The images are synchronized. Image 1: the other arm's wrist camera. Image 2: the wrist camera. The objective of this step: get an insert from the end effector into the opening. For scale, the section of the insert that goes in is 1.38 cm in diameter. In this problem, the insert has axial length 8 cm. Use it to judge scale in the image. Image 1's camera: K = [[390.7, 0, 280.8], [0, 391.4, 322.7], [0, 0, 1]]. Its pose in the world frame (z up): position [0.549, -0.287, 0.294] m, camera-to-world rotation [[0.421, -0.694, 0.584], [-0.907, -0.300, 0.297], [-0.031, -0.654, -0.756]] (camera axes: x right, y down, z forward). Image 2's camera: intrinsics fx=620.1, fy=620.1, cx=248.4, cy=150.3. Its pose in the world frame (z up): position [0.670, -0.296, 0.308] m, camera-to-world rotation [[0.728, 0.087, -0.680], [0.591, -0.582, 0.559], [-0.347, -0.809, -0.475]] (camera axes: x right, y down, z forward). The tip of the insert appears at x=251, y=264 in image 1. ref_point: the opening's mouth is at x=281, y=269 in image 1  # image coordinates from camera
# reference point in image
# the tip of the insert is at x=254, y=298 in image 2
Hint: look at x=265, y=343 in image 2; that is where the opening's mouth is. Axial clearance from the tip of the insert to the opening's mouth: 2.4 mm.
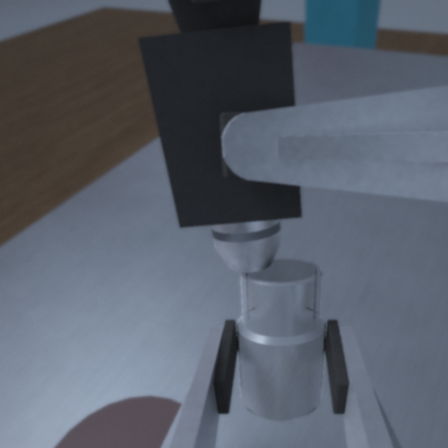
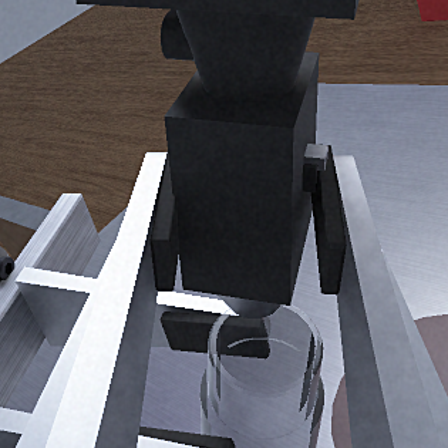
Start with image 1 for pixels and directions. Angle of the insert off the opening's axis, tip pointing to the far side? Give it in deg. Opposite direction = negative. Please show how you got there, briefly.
Tip at x=251, y=264
30 mm back along its center line: x=229, y=101
If it were straight, that would be at x=245, y=101
The difference has a component of 1.0 px to the near side
At about 0.5 px/mm, that's 1.0 / 0.5 = 2.0 mm
Its rear end leans asin(2.0 / 30) = 4° that way, so its tip points to the far side
Answer: 4
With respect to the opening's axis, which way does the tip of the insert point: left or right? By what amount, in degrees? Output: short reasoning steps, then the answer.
Tip at x=251, y=264
30 mm back along its center line: x=229, y=101
If it were straight, that would be at x=245, y=101
The difference has a component of 15.3 px left
At about 5.71 px/mm, that's 15.3 / 5.71 = 2.7 mm
Its rear end leans asin(2.7 / 30) = 5° that way, so its tip points right
Answer: 5 degrees right
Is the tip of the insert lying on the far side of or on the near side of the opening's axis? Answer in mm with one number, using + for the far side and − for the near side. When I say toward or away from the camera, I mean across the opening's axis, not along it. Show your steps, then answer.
Image 1: tip at x=251, y=264, opening at x=281, y=269
Image 2: tip at x=254, y=298, opening at x=265, y=343
Let g be the gap along the axis, d the offset away from image 1's camera, and s the offset to the right in image 1
s ≈ -6.5 mm
In image 1 it looks 1.2 mm out along the axis: 0.95 g + 0.32 d + 0.01 s = 1.2
In image 2 it looks -2.4 mm across the axis (right is positive): 1.0 d - 0.1 s = -2.4
Solving: g = 2.4 mm, d = -3.0 mm
Answer: -3.0
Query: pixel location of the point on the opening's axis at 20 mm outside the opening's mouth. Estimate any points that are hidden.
x=281, y=173
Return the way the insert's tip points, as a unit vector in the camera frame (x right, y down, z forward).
[0.09, 0.86, 0.50]
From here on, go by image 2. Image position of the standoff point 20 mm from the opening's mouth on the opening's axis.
x=271, y=255
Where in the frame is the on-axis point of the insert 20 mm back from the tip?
x=251, y=199
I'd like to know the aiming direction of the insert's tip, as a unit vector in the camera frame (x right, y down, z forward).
[0.02, 0.85, 0.53]
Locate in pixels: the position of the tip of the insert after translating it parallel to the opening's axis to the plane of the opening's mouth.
x=253, y=307
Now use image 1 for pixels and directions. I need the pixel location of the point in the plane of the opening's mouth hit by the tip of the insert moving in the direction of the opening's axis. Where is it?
x=251, y=274
